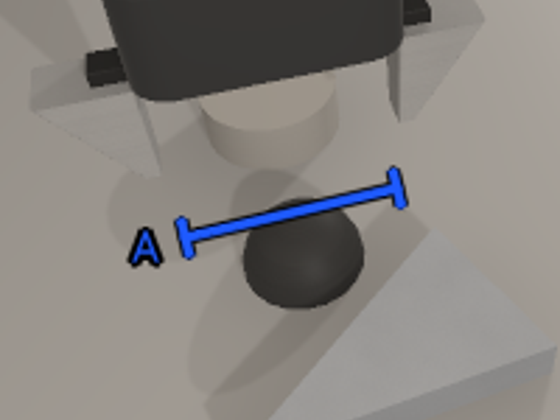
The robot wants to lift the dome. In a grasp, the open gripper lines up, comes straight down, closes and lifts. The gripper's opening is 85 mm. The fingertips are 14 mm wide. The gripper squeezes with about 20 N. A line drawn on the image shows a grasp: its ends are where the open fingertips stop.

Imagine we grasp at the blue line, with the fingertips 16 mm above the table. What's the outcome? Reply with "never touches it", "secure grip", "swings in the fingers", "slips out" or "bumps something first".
slips out
